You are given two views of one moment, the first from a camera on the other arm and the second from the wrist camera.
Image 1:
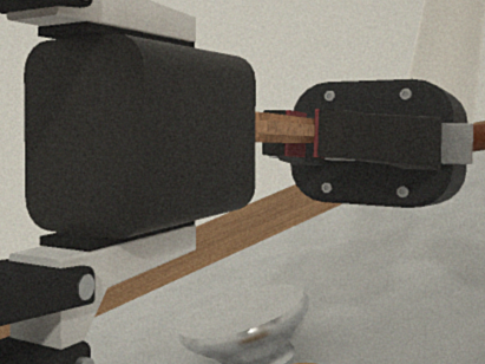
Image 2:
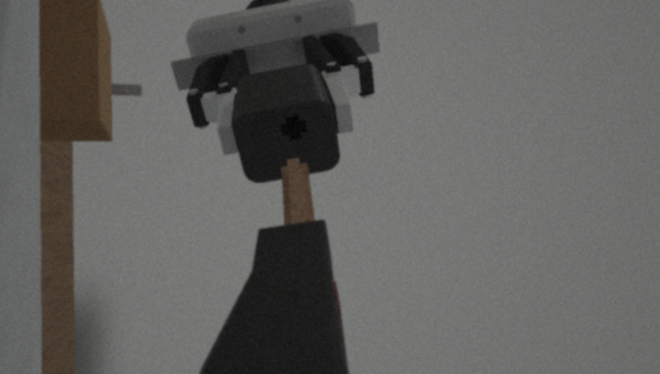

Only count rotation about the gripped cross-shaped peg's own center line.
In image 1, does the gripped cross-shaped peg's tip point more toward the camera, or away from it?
toward

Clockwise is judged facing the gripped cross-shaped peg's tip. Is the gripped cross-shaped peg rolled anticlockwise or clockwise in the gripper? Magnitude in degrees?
0°
